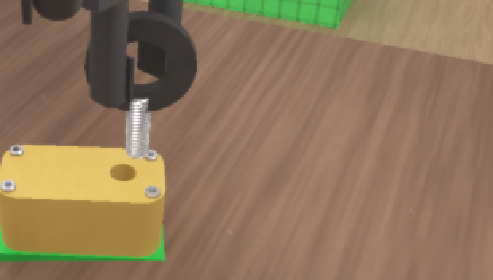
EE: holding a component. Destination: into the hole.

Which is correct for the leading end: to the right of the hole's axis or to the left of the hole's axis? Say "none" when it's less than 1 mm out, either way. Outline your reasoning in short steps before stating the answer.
Leading end at (136, 151), hole at (123, 172)
Gap along the axis ≈ 5.6 mm
Pushed straight in, it lands at (136, 162)
Its miss has a component of 12.7 px to the right
Scale that way ≈ 2.4 px/mm
Offset = 12.7 / 2.4 = 5.3 mm
So: right
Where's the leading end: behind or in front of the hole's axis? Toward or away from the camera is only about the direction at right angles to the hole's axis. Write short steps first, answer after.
Leading end at (136, 151), hole at (123, 172)
Gap along the axis ≈ 5.6 mm
Pushed straight in, it lands at (136, 162)
Its miss has a component of 11.2 px away from the viewer
Scale that way ≈ 1.54 px/mm
Offset = 11.2 / 1.54 = 7.3 mm
So: behind
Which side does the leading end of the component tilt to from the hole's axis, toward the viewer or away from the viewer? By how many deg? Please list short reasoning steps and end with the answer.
If it were straight, the component would be seen about 52° from end-on
It's seen about 49° from end-on
Its tail end leans 52 - 49 = 3° toward the viewer, so its leading end points away from the viewer
So: away, 3°
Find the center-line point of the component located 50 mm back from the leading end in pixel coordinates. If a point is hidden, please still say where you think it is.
(141, 49)
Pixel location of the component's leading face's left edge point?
(125, 151)
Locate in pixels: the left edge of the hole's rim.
(109, 171)
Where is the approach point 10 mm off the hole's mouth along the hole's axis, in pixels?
(123, 153)
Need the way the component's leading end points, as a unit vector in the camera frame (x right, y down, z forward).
[0.02, 0.79, 0.62]
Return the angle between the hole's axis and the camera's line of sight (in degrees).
50°
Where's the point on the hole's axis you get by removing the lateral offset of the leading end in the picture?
(123, 162)
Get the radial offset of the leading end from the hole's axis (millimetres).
9.0 mm
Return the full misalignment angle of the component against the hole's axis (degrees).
3°
